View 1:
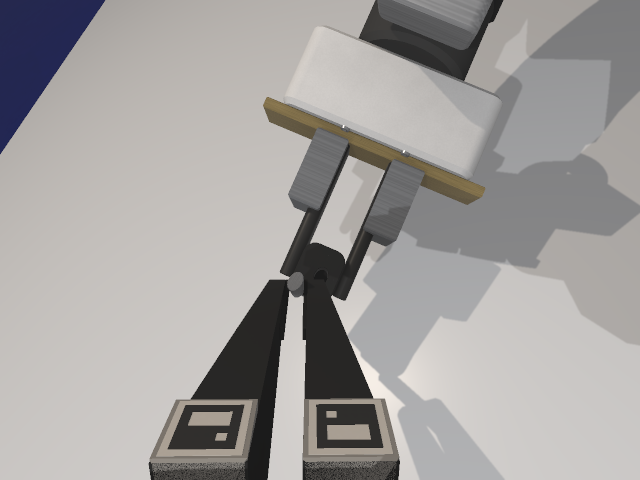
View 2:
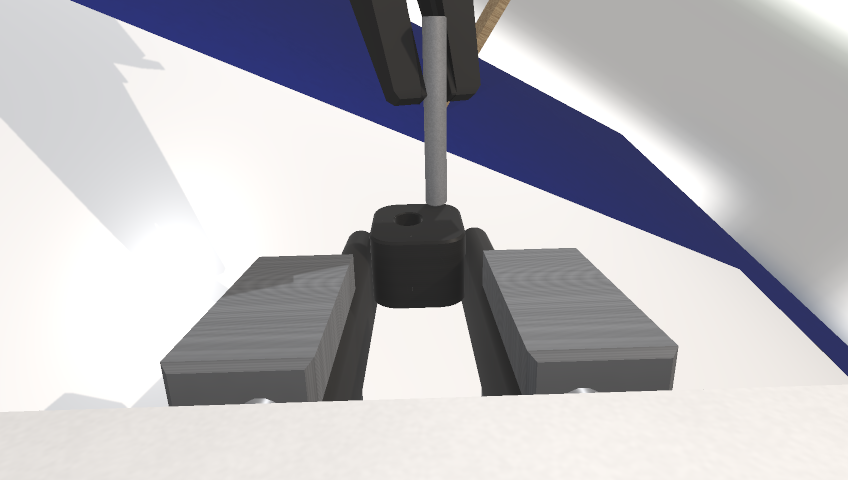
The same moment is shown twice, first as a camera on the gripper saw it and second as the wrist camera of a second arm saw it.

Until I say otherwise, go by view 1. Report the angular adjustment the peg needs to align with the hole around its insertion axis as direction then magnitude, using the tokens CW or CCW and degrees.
CCW 7.5
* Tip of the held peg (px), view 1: (298, 289)

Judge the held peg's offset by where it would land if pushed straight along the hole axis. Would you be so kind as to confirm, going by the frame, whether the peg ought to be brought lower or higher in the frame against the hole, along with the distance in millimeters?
Higher, 6.9 mm

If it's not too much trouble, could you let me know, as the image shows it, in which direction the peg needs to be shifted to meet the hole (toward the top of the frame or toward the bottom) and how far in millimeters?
Toward the top of the frame, 6.9 mm
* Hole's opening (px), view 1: (321, 276)
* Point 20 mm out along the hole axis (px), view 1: (321, 271)
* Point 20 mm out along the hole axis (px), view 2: (405, 139)
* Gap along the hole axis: 0.7 mm
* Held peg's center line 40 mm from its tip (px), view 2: (434, 43)
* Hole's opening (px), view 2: (408, 218)
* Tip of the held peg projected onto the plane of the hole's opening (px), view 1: (298, 290)
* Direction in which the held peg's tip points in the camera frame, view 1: [-0.02, 0.17, 0.99]
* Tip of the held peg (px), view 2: (436, 201)
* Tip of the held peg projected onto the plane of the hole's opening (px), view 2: (436, 204)
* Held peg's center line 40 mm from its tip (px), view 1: (295, 282)

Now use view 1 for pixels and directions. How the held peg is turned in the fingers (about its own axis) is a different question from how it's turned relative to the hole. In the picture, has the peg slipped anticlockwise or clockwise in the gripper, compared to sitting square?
clockwise

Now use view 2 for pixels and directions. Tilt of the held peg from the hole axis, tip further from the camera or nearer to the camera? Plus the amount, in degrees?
0.0°
